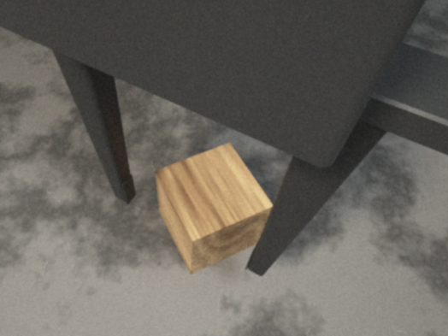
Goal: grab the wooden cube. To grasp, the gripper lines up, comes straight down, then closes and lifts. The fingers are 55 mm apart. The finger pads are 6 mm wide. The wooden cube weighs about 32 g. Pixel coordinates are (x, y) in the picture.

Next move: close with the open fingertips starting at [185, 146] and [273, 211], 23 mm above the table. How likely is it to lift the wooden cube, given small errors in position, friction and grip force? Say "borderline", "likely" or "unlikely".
unlikely
